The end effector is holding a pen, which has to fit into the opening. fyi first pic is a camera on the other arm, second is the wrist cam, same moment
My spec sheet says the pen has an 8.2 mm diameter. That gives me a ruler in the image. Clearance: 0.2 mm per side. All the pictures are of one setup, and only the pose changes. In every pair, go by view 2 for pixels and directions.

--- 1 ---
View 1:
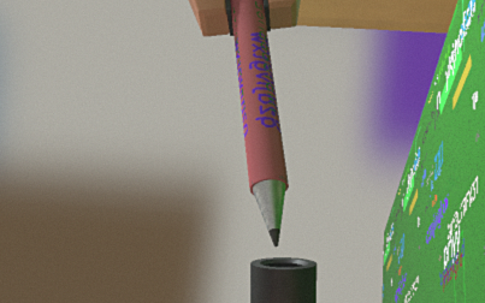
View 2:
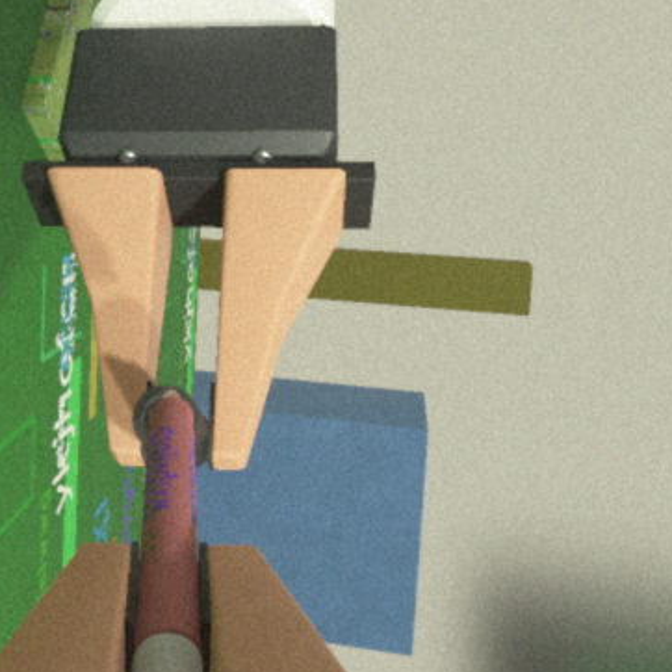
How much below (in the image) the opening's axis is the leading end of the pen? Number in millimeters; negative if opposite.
-5.2

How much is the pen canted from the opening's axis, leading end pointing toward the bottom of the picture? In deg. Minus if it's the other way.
-32

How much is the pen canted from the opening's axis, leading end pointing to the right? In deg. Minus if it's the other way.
-6
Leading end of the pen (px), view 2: (171, 388)
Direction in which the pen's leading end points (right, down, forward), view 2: [0.00, -0.23, 0.97]

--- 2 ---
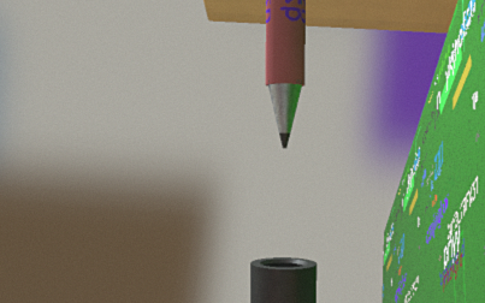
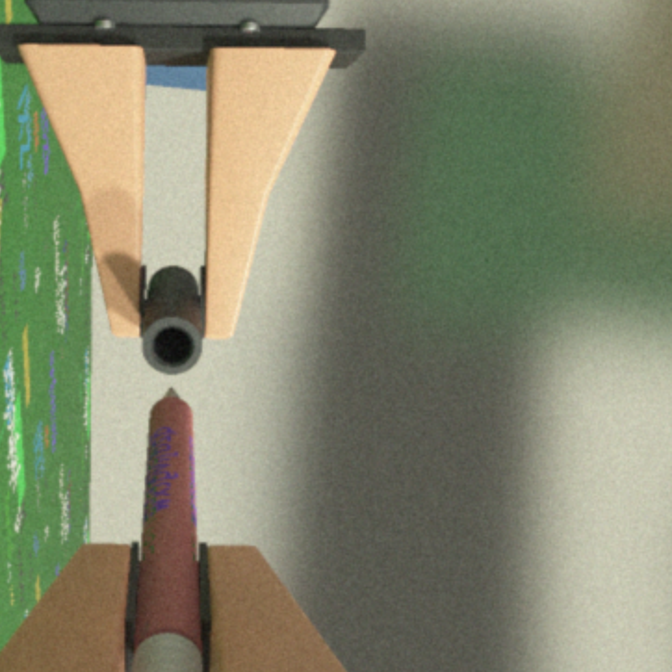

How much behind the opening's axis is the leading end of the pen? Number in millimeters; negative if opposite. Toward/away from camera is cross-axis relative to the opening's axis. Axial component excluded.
0.0

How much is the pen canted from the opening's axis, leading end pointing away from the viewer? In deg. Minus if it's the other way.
0

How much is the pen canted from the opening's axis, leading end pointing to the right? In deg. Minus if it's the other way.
0
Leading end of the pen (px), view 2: (171, 388)
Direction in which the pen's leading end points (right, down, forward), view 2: [0.00, -0.23, 0.97]

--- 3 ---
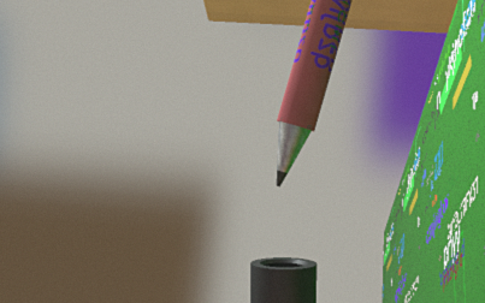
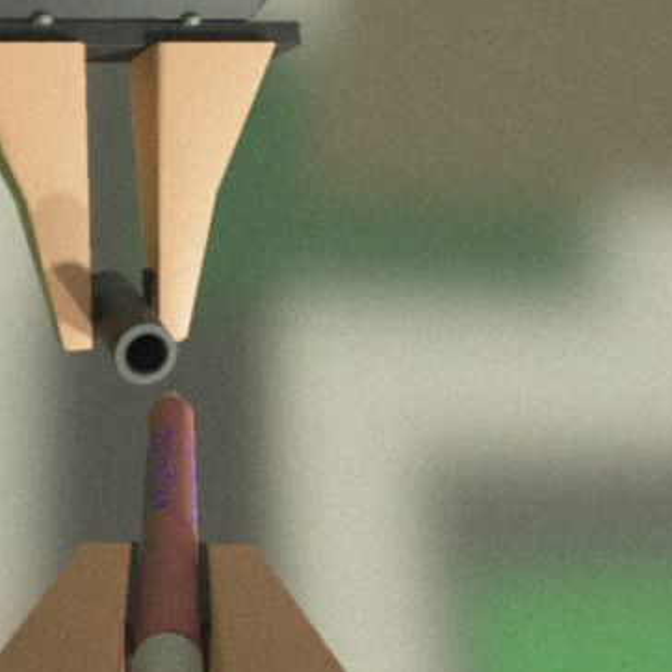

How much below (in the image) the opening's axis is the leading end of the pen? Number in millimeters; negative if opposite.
1.5

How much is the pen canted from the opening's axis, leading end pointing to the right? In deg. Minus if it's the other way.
16
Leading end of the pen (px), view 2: (171, 388)
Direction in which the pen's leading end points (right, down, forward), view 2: [0.00, -0.23, 0.97]
